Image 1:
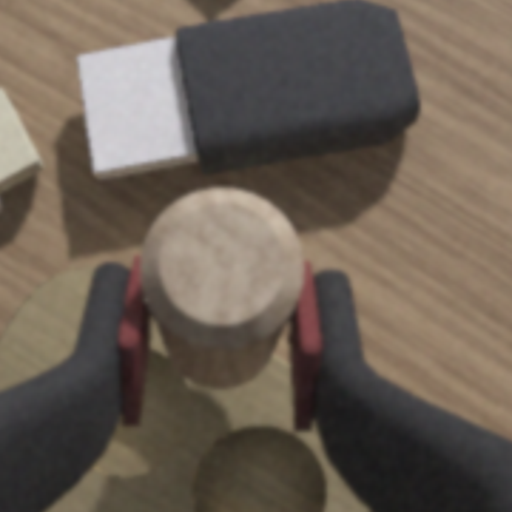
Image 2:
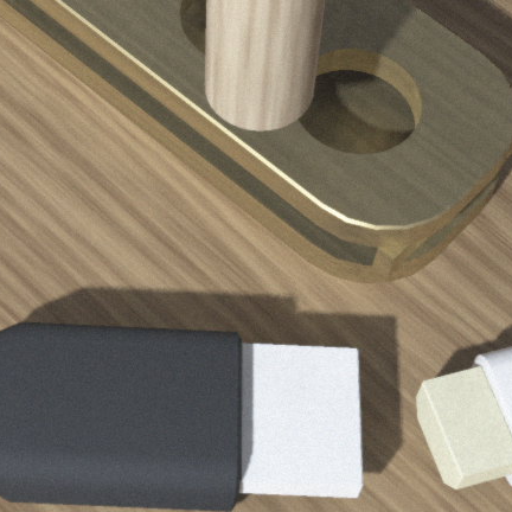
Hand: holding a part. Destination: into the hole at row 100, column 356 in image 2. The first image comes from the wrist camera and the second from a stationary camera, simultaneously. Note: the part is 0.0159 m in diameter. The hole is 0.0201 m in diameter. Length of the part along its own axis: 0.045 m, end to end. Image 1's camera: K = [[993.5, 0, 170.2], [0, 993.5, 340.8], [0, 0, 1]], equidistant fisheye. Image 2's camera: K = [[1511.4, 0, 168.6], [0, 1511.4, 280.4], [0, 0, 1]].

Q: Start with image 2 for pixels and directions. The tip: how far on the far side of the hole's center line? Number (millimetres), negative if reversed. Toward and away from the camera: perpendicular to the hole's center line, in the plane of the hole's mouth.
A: -10

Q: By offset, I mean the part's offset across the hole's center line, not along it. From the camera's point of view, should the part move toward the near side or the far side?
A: Toward the far side.

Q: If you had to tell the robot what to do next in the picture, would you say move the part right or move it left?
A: I'd say move it right.

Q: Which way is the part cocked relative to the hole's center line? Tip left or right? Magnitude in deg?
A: right, 3°

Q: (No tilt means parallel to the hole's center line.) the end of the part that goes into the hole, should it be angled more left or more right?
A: left

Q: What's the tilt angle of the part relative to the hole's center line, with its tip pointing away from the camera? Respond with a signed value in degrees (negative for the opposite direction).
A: 0

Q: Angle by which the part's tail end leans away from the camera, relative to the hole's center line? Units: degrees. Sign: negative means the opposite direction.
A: 0

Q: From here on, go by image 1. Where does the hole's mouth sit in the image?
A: (124, 409)

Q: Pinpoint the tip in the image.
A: (220, 334)

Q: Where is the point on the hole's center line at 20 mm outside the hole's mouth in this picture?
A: (102, 397)

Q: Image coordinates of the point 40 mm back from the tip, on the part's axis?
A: (221, 274)

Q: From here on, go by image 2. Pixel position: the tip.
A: (258, 94)

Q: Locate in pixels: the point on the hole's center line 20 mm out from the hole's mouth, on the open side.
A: (378, 17)

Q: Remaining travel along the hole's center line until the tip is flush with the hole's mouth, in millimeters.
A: 10 mm

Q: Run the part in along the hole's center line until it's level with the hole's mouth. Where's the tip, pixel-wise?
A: (252, 133)

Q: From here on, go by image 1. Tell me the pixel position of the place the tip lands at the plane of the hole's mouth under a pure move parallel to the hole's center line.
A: (223, 344)
